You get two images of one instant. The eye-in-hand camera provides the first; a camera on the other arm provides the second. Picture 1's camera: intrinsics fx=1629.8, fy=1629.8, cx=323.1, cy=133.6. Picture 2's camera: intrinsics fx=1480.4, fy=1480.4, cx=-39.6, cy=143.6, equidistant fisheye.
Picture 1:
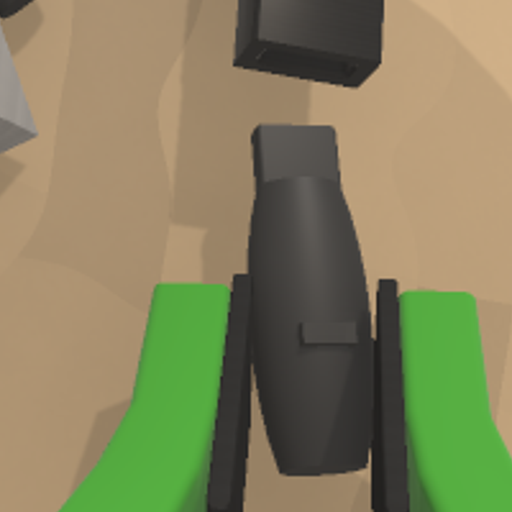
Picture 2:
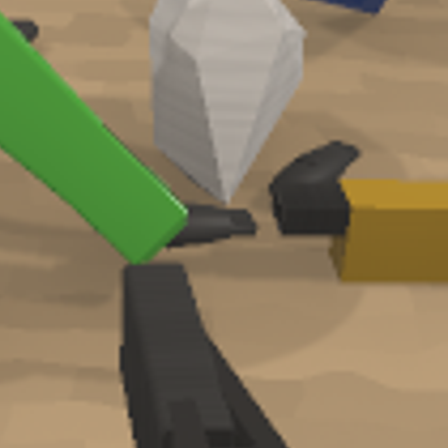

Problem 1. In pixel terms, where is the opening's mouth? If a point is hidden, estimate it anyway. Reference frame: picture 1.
(306, 64)

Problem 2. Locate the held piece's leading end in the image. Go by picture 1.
(293, 129)

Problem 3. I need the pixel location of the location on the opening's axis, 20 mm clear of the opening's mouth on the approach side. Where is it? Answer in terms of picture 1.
(292, 287)

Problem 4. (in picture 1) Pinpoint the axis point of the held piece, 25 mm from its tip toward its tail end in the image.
(318, 414)

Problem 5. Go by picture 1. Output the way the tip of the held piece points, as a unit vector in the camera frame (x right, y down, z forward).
[-0.09, -0.94, 0.34]

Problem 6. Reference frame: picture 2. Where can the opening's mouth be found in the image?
(277, 207)

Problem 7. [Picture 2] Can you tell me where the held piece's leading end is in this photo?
(252, 222)

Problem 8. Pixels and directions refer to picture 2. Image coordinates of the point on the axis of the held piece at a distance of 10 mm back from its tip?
(203, 223)

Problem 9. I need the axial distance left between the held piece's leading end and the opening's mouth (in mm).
4.9 mm

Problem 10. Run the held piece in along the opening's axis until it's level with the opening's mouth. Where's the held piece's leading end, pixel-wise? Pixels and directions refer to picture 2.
(276, 222)

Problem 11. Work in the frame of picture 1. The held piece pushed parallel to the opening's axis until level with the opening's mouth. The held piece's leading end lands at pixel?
(296, 77)

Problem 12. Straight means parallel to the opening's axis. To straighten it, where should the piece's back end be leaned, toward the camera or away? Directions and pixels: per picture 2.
It should be leaned away from the camera.

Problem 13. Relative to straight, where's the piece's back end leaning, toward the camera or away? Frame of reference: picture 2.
It's leaning toward the camera.

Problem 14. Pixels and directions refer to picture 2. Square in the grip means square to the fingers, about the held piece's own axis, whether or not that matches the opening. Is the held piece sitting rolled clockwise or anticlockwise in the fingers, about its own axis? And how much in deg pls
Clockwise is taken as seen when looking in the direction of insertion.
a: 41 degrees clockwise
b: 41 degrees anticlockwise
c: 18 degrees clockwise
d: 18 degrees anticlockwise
c

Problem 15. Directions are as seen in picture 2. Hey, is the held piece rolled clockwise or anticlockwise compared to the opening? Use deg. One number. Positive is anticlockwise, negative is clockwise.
0

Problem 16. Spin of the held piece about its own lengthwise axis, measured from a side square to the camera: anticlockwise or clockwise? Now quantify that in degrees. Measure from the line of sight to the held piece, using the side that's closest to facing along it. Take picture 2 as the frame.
Can't tell exactly from this view: somewhere between 64 degrees clockwise and 10 degrees clockwise. I'd look again from closer, or from another side.

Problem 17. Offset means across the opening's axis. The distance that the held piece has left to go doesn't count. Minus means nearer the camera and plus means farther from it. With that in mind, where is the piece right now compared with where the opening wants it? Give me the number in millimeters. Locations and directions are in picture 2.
+1.5 mm

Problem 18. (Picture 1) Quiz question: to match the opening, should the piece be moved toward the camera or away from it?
Toward it

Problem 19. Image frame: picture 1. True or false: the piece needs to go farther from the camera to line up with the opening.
False
